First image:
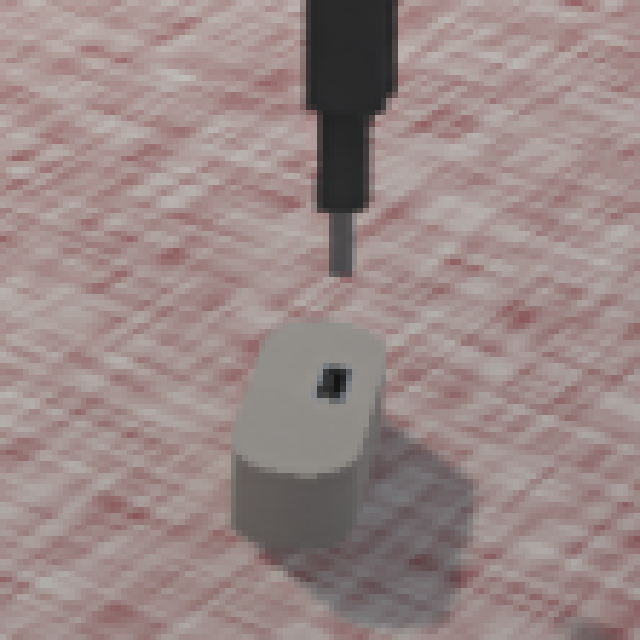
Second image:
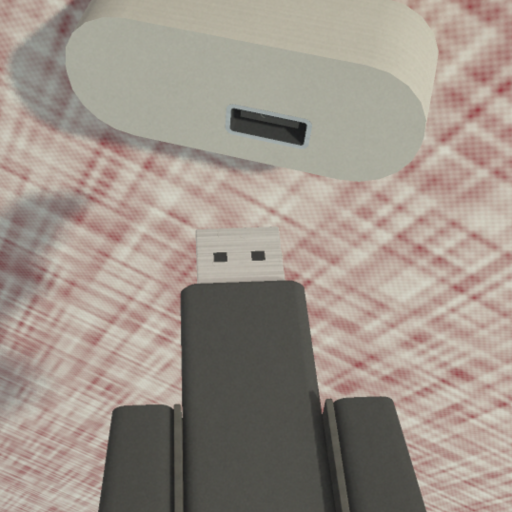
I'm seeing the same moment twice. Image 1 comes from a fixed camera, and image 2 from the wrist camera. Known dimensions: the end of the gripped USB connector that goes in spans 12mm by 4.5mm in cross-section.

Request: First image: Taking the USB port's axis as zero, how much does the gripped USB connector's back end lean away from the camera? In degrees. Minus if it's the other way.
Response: 17.8

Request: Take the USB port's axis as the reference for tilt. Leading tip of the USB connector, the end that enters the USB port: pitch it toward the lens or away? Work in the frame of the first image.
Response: Away

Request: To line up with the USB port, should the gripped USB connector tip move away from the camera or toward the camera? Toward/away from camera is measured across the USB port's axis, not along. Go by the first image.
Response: Toward

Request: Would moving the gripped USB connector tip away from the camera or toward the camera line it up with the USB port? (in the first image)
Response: Toward

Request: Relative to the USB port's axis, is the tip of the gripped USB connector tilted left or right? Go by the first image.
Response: Right

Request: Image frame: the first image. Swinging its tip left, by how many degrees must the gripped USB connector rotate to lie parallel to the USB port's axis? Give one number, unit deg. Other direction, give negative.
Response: 2.8

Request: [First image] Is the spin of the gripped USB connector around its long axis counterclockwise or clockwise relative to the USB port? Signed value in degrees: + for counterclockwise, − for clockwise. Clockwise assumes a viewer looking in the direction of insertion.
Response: 2.7
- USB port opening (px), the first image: [333, 383]
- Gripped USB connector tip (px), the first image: [342, 271]
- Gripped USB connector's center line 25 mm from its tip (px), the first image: [344, 137]
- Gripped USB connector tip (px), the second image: [236, 237]
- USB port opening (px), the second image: [267, 126]
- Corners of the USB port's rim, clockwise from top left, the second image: [231, 107], [307, 123], [303, 145], [229, 130]
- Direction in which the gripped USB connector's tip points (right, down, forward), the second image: [-0.03, -0.80, 0.60]
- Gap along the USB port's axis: 23.4 mm
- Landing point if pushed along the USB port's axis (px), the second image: [272, 127]
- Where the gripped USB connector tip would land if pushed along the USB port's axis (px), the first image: [334, 381]
